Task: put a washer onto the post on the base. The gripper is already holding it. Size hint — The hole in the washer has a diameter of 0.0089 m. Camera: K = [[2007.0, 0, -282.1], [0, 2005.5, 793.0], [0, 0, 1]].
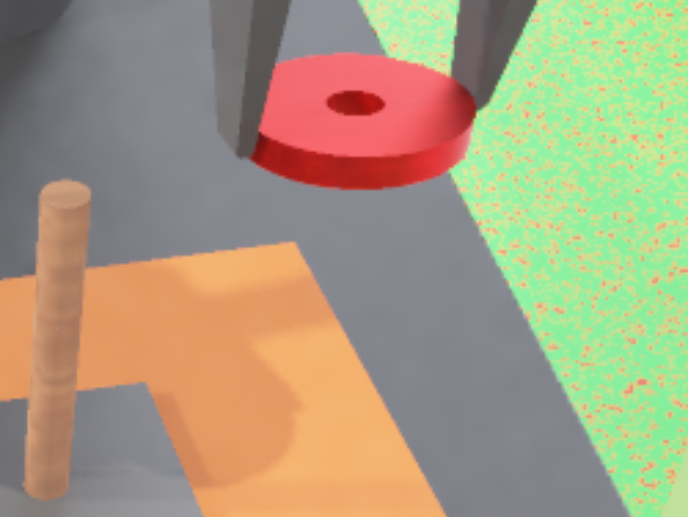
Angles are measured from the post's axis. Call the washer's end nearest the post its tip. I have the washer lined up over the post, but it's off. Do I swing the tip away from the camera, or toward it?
Away from the camera.

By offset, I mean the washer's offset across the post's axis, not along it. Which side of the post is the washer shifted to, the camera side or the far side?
The far side, 15.1 mm.
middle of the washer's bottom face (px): (350, 136)
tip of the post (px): (65, 194)
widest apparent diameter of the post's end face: 51 px
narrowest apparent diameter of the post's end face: 28 px
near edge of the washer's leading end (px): (348, 190)
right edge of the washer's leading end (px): (469, 141)
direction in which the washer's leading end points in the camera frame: [0.06, 0.72, 0.69]
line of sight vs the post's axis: 58 degrees
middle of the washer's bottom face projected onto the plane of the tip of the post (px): (346, 158)
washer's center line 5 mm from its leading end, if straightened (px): (355, 107)
